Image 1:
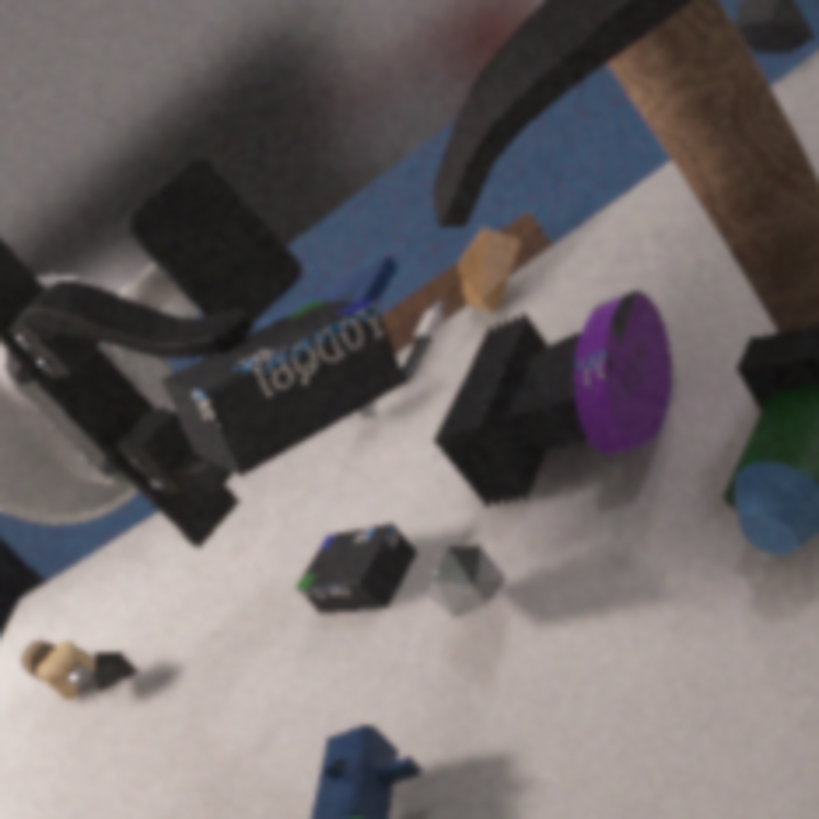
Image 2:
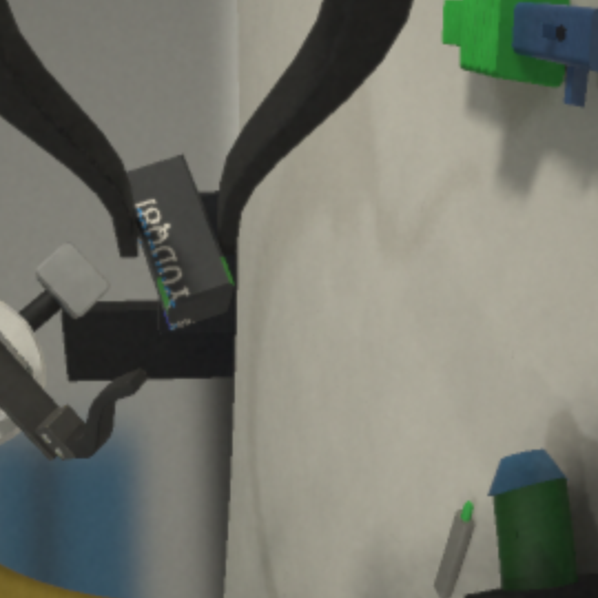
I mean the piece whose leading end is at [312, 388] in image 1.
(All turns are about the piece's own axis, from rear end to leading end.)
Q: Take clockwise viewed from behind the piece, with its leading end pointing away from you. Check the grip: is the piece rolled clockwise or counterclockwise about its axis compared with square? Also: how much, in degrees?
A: Counterclockwise, 17°

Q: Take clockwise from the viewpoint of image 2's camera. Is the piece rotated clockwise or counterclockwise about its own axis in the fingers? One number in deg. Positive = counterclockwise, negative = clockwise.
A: +17

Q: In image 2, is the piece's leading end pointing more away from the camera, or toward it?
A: Away

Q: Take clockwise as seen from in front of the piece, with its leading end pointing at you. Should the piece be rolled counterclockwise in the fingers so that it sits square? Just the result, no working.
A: Yes
